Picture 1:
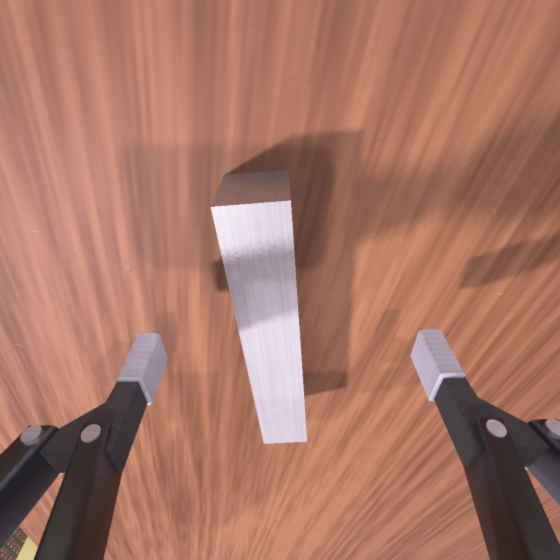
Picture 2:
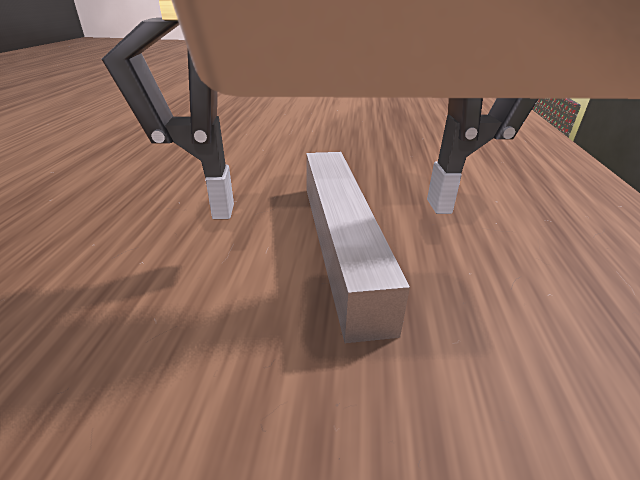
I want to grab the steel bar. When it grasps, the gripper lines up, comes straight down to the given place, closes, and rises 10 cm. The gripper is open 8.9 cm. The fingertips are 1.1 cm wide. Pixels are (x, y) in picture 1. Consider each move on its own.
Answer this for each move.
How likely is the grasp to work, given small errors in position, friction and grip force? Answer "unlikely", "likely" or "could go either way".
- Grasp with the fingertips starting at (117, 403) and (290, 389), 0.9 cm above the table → unlikely
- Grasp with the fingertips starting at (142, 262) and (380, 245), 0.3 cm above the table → likely
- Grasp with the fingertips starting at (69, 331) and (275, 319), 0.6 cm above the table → unlikely
